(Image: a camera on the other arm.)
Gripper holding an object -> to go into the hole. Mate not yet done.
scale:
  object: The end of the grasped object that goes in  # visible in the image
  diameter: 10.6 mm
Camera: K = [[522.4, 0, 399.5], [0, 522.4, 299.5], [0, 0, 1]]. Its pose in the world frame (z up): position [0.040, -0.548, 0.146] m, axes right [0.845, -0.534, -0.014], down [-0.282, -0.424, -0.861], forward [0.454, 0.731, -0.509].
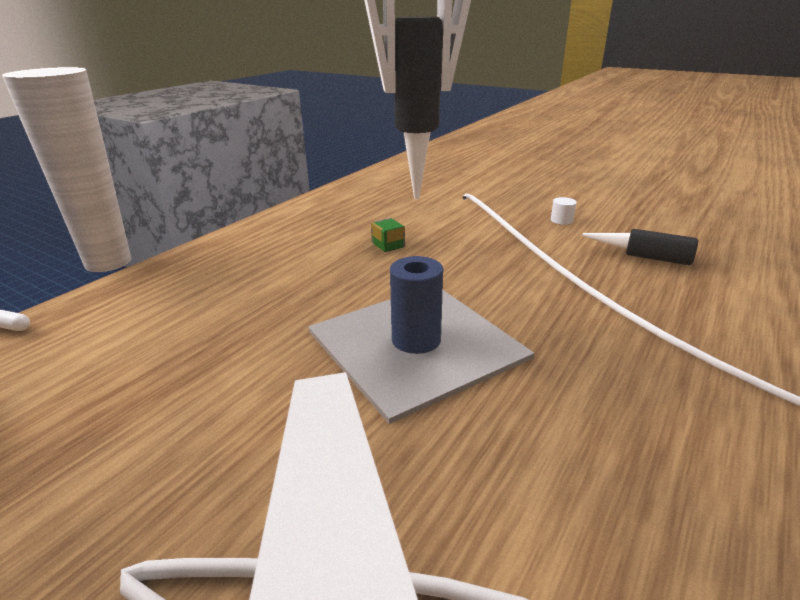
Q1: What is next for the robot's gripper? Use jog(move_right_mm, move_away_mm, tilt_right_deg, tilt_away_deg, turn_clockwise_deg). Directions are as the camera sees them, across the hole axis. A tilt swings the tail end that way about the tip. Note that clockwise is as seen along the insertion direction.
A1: jog(0.0, 0.0, 0, 0, 0)

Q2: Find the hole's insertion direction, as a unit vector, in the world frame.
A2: [0.00, 0.00, -1.00]

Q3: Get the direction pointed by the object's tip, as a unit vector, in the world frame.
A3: [0.00, 0.00, -1.00]

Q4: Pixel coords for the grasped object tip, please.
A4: (416, 198)

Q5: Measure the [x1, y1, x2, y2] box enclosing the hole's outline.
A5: [403, 261, 429, 273]

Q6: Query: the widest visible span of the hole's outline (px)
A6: 25 px

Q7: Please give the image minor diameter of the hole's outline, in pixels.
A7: 11 px

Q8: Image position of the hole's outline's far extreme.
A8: (416, 261)

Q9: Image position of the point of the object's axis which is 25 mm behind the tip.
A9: (417, 136)

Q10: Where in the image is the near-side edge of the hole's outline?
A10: (416, 273)

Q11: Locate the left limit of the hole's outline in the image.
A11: (403, 267)

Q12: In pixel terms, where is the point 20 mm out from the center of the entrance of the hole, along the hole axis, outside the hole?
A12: (416, 224)

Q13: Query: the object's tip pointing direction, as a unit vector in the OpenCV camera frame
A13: [0.01, 0.86, 0.51]

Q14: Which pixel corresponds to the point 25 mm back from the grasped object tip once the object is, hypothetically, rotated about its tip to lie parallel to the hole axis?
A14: (416, 136)

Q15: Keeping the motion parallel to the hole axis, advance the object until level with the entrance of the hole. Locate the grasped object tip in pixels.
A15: (416, 267)
